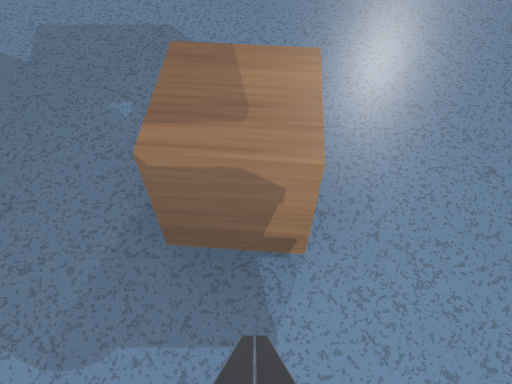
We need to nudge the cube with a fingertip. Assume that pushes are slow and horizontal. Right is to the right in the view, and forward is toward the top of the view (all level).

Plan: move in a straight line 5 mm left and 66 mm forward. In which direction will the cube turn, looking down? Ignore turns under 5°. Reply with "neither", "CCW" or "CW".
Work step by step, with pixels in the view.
The push goes from [254, 364] to [240, 161].
In the view, it goes mostly up.
The center of mass is at [239, 151]. Projected to the push's height, it's at [240, 159].
The push's line passes through the center of mass.
Pushing up, through the center of mass, slides it with almost no turn.
Answer: neither
